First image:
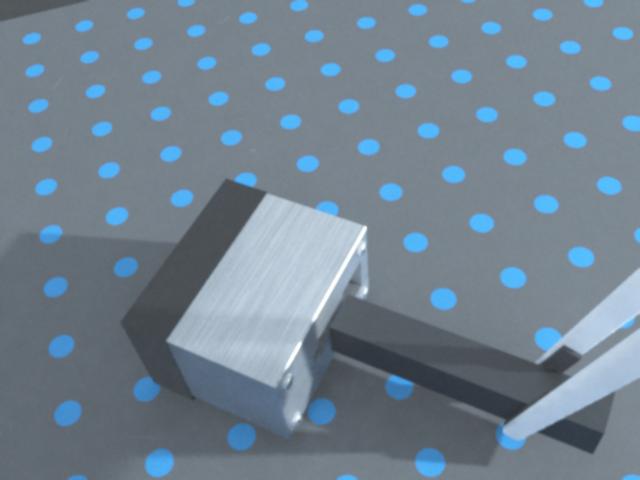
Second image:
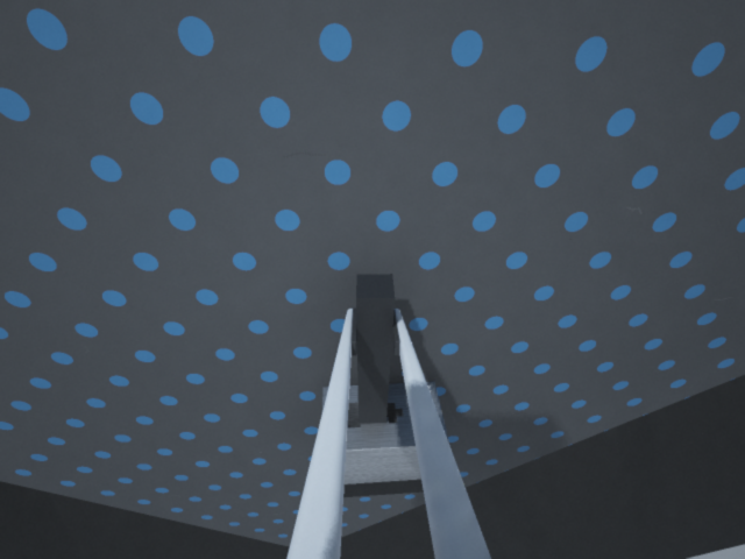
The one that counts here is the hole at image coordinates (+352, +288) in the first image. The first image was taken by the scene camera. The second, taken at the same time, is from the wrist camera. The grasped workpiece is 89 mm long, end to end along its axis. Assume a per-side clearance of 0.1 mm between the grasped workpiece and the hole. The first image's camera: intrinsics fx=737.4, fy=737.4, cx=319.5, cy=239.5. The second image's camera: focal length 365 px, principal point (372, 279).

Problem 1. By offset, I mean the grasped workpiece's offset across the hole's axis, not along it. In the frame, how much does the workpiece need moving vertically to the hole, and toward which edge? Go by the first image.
12.6 mm, toward the top edge
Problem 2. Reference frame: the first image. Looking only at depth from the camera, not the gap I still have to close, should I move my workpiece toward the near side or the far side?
Toward the far side.
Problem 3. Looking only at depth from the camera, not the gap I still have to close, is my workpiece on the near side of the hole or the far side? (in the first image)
It's on the near side.
